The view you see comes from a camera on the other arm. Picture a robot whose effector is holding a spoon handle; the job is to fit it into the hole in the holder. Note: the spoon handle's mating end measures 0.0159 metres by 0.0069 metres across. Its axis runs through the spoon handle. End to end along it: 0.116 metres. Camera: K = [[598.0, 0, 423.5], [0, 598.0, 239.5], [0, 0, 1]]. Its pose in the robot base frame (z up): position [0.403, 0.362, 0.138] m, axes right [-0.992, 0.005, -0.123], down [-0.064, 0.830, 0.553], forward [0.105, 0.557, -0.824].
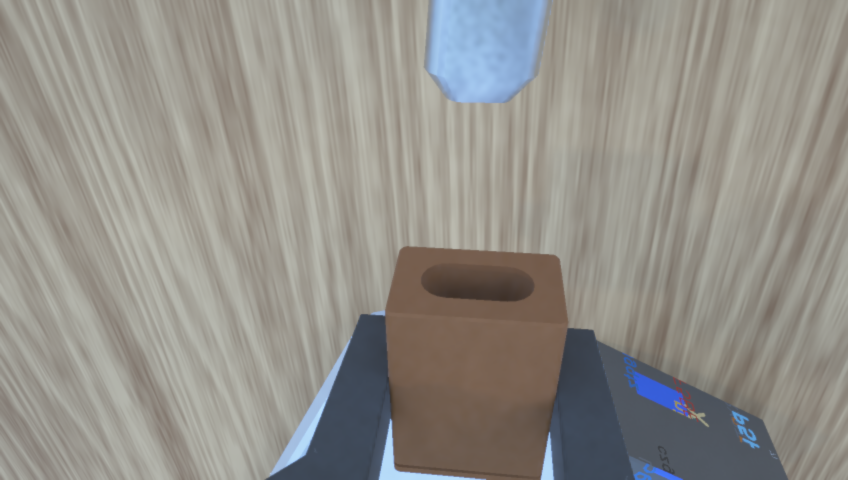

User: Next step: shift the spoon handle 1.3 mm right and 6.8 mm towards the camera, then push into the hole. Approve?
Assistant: No. Swing the spoon handle's rear end 5° left, pivoting on its leading end. Twist it 13° clockwise, as seen from its rear end. Then make that move, and guide it straight in.

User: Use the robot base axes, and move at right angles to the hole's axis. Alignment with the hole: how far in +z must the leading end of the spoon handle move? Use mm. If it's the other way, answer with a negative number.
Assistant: 6.8

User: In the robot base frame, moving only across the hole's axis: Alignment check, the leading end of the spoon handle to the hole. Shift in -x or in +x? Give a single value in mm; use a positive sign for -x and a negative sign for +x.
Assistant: 1.5

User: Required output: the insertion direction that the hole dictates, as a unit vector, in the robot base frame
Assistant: [0.00, 1.00, -0.01]

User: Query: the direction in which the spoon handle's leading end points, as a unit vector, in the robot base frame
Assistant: [0.08, 1.00, -0.04]

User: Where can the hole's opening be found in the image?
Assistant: (477, 281)

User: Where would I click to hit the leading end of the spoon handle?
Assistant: (477, 96)

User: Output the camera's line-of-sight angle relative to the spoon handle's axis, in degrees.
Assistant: 67°

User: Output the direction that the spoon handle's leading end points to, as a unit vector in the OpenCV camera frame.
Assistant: [-0.07, 0.80, 0.60]

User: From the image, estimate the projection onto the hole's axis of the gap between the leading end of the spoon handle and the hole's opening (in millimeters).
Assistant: 27.7 mm

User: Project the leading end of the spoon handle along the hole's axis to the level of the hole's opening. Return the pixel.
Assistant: (470, 255)

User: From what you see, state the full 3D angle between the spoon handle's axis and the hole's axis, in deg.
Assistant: 5°
